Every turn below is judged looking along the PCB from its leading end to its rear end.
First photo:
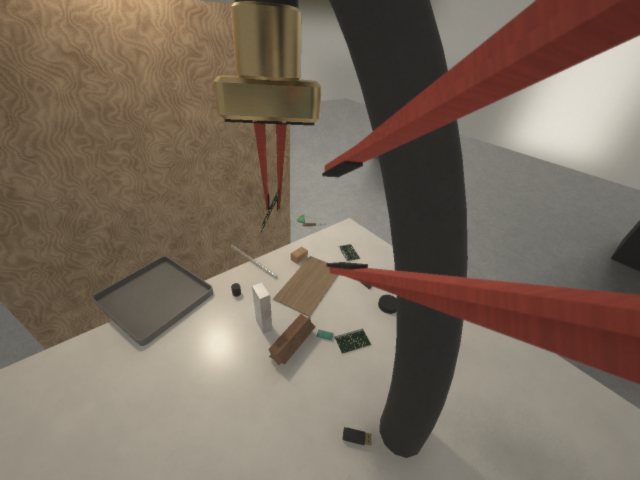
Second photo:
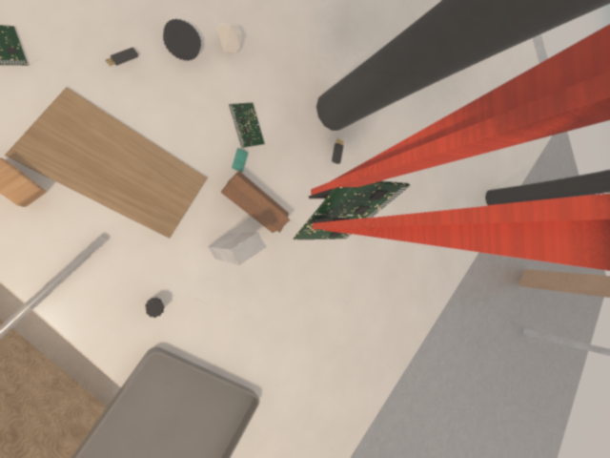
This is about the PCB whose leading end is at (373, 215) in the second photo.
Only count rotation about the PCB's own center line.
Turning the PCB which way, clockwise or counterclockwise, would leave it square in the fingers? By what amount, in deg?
counterclockwise, 25°
